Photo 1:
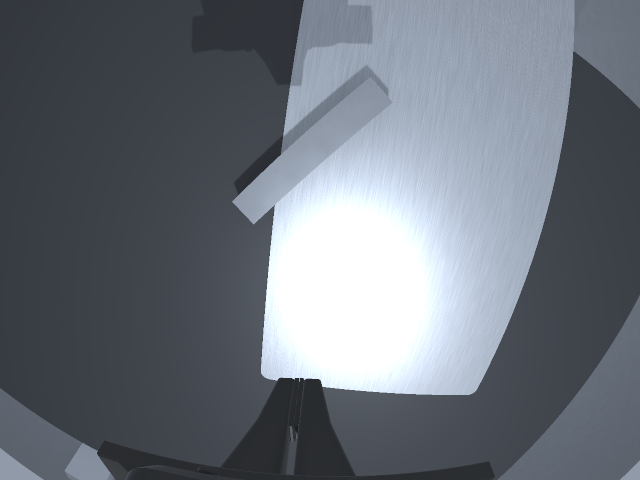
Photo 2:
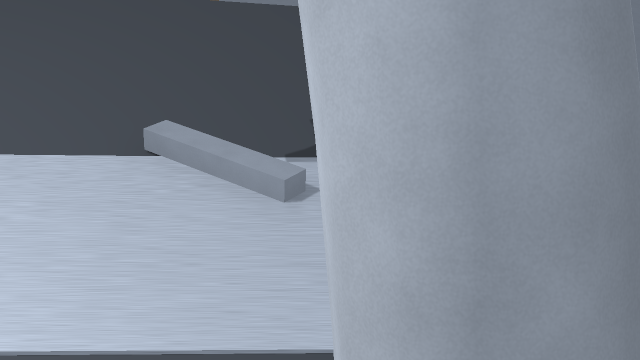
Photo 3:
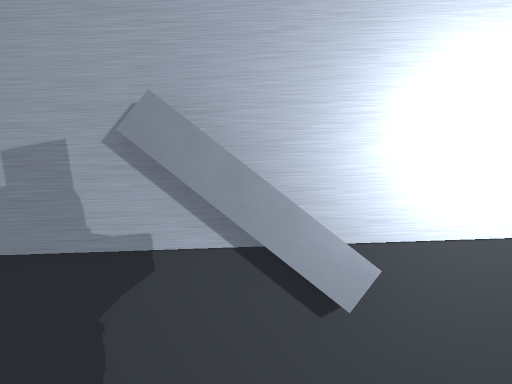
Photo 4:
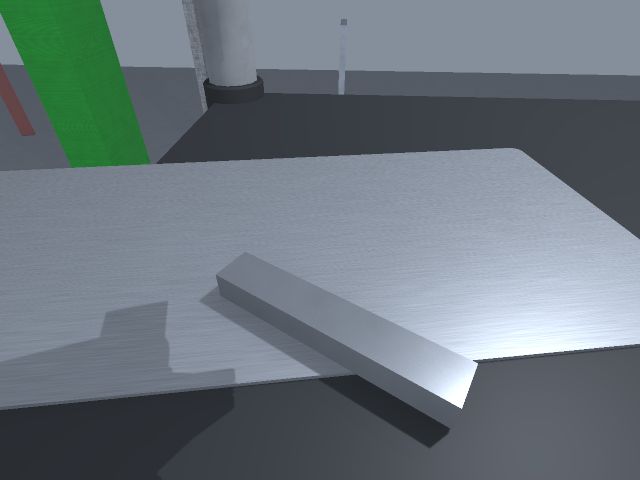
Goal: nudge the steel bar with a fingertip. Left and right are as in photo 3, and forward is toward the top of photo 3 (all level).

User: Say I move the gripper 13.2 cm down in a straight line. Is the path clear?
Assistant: Yes.
